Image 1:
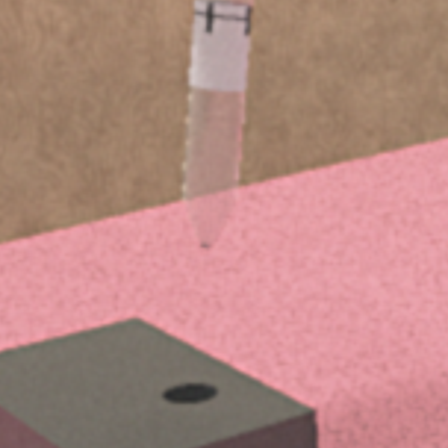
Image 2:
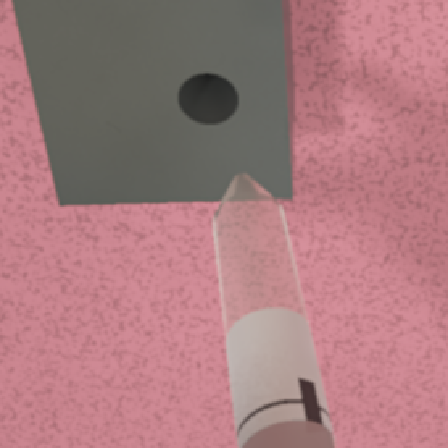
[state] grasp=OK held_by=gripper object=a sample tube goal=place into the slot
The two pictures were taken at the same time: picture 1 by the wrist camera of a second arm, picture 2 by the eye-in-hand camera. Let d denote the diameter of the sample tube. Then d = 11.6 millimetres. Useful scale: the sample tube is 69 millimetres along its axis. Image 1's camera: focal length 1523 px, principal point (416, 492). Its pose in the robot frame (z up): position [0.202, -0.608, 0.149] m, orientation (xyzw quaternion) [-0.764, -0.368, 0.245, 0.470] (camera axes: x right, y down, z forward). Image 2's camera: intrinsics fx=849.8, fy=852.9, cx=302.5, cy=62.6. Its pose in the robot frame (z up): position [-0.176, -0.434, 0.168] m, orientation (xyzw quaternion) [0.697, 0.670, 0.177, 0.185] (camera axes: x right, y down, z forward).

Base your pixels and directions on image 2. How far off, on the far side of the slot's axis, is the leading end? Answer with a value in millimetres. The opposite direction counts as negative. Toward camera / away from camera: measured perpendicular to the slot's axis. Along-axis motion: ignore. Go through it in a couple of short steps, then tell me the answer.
Image 2: leading end at (241, 180), slot at (208, 99)
Image 1: leading end at (206, 246), slot at (190, 393)
Let g be the gap along the axis, d the offset away from image 2's camera, and s the offset to the right in image 2
s ≈ 8.3 mm
In image 2 it looks 12.6 mm out along the axis: 0.54 g + 0.84 d - 0.04 s = 12.6
In image 1 it looks 31.9 mm out along the axis: 0.93 g - 0.36 d + 0.1 s = 31.9
Solving: g = 31.5 mm, d = -4.9 mm
Answer: -4.9
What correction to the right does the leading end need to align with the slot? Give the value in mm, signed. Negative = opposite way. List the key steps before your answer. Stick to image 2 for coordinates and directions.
Leading end at (241, 180), slot at (208, 99)
Gap along the axis ≈ 31.6 mm
Pushed straight in, it lands at (251, 84)
Its miss has a component of 40.9 px to the right
Scale that way ≈ 4.9 px/mm
Offset = 40.9 / 4.9 = 8.3 mm
Answer: -8.3
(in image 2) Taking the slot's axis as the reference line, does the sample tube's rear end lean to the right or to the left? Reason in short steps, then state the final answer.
Leading end at (241, 180)
30 mm back along its center line: (264, 312)
If it were straight, that would be at (228, 311)
The difference has a component of 35.5 px to the right
At about 7.07 px/mm, that's 35.5 / 7.07 = 5.0 mm
Its rear end leans asin(5.0 / 30) = 10° that way, so its leading end points to the left
Answer: Right
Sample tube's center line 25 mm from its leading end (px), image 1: (214, 132)
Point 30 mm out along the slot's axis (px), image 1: (177, 265)
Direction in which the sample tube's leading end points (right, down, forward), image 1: [-0.12, 0.92, 0.36]
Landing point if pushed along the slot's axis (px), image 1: (218, 379)
